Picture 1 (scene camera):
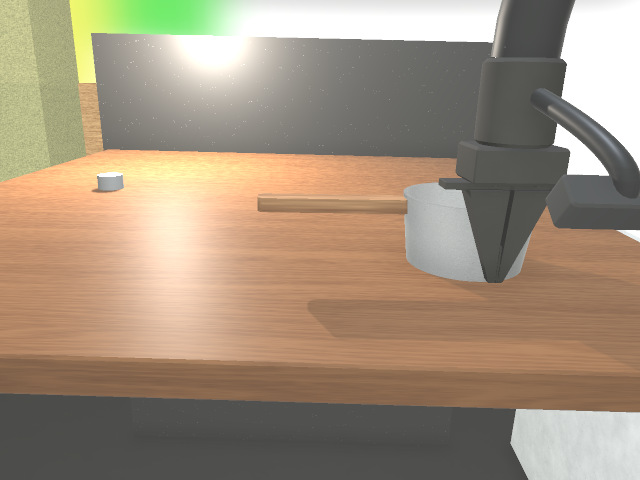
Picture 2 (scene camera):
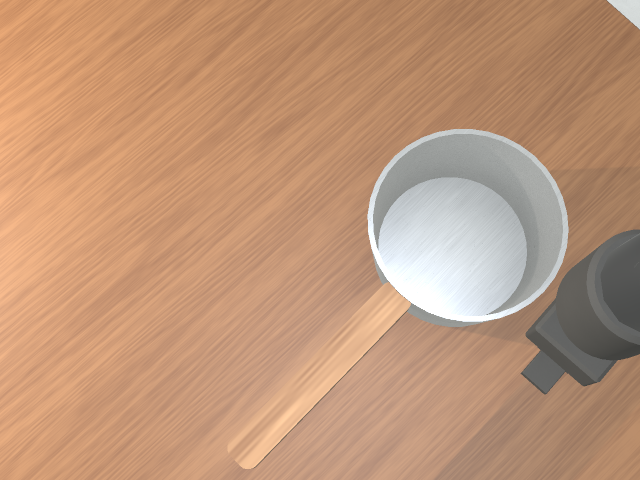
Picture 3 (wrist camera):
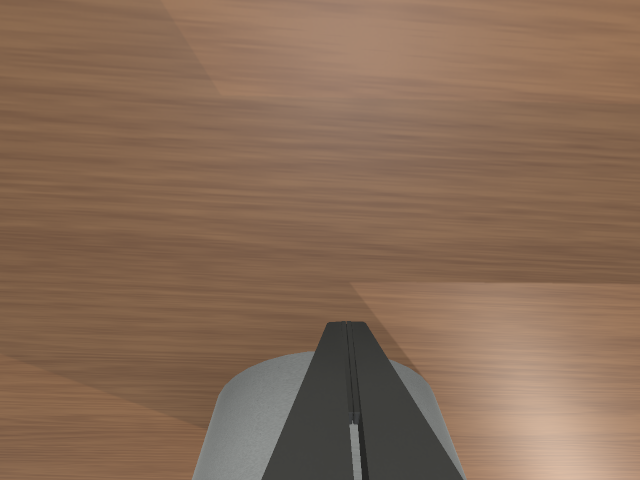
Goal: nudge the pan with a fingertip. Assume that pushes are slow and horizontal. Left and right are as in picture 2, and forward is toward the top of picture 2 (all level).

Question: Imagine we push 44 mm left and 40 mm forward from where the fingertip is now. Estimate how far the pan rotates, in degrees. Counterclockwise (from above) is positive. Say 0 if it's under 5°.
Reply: 0
